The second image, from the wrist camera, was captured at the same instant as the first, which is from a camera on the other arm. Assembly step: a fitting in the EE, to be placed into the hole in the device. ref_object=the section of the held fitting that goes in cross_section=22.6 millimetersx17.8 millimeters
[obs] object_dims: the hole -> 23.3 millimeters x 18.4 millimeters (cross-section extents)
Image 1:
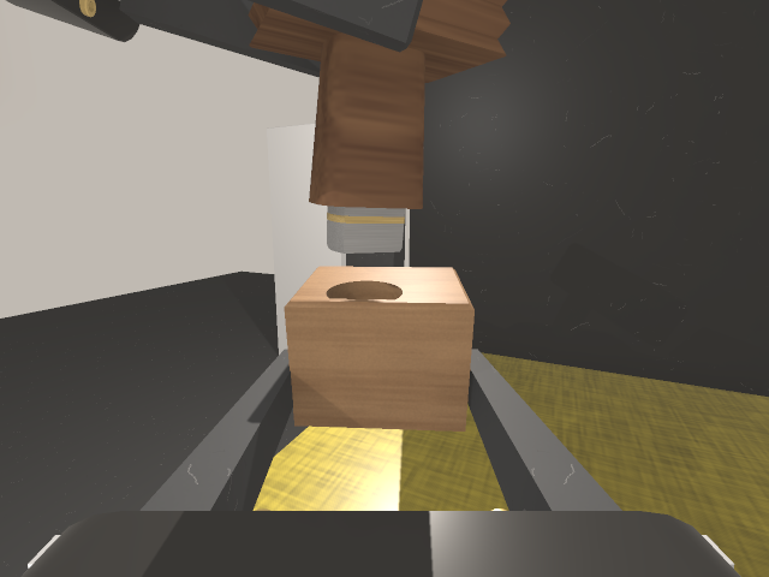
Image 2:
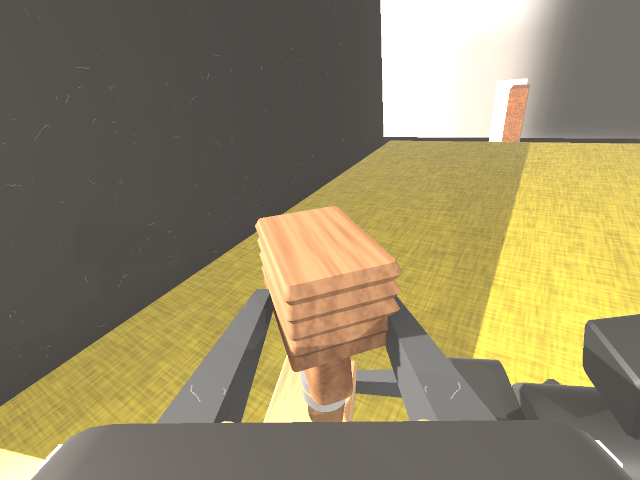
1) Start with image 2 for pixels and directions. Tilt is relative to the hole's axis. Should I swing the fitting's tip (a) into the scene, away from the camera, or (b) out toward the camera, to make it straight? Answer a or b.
a

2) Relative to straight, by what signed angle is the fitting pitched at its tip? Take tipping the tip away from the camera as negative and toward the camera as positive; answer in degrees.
+4°

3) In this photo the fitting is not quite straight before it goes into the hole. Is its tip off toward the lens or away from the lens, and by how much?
Toward the lens, 4°

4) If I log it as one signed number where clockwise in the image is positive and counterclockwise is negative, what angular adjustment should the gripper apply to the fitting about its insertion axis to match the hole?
30°

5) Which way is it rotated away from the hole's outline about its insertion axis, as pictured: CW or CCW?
CCW

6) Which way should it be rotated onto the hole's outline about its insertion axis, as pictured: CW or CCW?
CW

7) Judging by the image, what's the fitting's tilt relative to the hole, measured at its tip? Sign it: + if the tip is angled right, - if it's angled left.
2°

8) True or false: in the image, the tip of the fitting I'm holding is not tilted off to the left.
True

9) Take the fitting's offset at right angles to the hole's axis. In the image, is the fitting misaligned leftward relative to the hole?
Yes

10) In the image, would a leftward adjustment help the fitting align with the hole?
No
